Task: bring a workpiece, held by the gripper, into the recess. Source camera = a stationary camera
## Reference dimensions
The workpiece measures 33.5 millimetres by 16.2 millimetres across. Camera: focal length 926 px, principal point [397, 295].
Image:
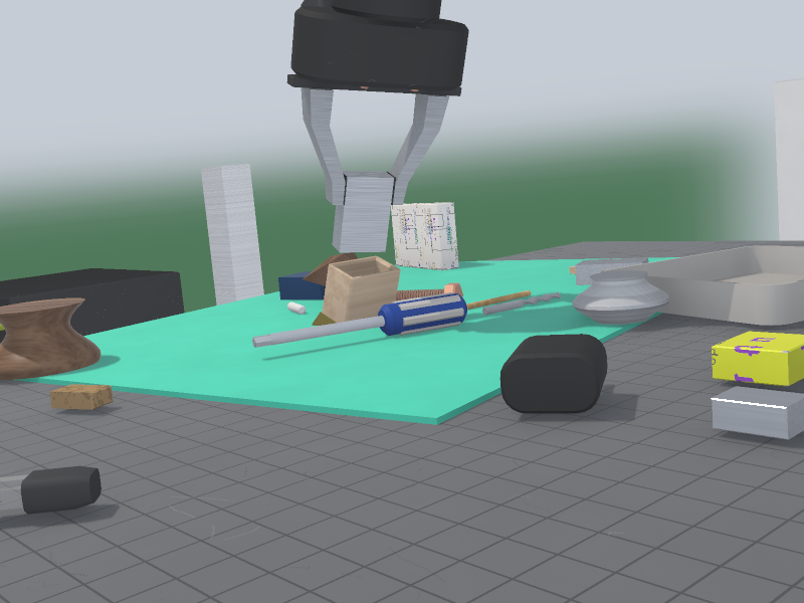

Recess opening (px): [365, 266]
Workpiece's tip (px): [358, 248]
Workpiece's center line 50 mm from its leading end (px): [366, 178]
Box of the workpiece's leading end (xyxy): [332, 244, 385, 252]
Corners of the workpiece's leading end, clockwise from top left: [332, 244], [377, 244], [385, 251], [339, 252]
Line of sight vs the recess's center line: 68°
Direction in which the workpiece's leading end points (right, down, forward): [-0.12, 0.93, 0.36]
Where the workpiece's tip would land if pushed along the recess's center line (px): [356, 264]
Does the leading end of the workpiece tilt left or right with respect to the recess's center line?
Right
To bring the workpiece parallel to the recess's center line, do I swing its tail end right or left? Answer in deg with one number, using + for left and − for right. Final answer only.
-2
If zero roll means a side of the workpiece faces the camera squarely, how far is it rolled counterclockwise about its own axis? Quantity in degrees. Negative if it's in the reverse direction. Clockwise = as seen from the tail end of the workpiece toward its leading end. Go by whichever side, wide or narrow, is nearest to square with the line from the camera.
+22
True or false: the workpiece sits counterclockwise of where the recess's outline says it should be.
False.
